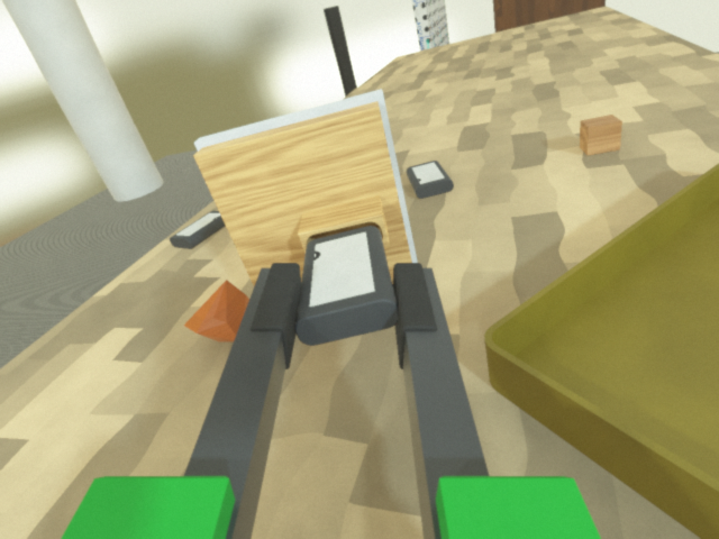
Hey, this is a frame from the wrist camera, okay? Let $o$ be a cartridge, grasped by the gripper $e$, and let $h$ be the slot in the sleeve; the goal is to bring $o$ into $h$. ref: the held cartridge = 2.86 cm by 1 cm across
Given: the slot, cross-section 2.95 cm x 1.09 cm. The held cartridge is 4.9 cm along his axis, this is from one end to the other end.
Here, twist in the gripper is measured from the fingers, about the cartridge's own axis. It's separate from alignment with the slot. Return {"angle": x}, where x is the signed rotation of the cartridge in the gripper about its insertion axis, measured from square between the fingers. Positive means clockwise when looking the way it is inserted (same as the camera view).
{"angle": -14}

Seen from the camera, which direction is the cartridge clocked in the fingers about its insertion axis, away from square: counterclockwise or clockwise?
counterclockwise
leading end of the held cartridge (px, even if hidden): [343, 244]

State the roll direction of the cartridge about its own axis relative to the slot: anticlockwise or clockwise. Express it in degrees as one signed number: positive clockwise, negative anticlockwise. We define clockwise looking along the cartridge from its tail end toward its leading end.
0
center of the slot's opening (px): [344, 240]
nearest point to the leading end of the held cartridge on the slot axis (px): [344, 244]
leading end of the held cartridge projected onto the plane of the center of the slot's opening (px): [344, 240]
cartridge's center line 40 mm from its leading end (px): [346, 304]

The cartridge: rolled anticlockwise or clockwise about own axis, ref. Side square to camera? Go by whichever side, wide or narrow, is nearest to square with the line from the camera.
anticlockwise
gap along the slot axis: 3.0 mm

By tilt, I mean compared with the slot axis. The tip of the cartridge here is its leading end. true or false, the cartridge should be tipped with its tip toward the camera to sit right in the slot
true

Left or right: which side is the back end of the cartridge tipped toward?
Right

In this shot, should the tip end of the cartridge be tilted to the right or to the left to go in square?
It should be tilted to the right.

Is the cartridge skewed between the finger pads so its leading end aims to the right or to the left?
left
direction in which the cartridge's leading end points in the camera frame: [-0.05, -0.49, 0.87]
